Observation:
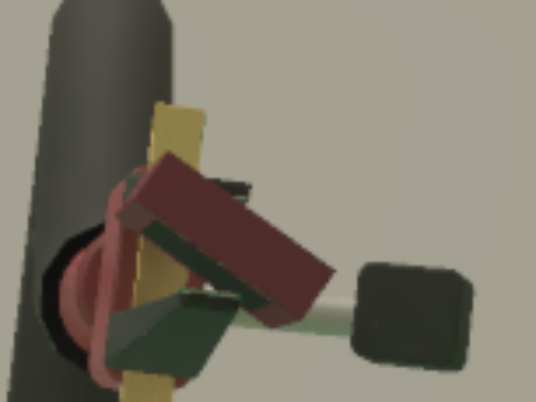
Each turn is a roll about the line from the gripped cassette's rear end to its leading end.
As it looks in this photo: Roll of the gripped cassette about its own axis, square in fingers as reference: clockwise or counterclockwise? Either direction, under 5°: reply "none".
Clockwise
